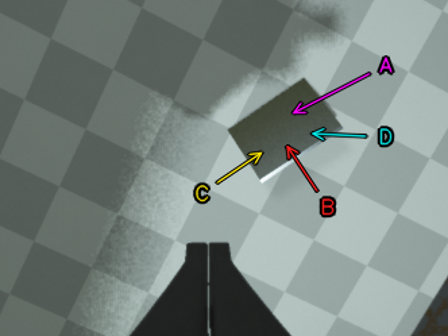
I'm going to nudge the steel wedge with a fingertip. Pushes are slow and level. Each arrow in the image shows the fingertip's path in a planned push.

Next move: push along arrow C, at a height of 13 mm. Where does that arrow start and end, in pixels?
From (217, 182) to (261, 152)

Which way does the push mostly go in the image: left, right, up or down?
right

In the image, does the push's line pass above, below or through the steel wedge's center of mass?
Through it

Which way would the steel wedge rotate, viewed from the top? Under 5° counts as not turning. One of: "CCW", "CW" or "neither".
neither
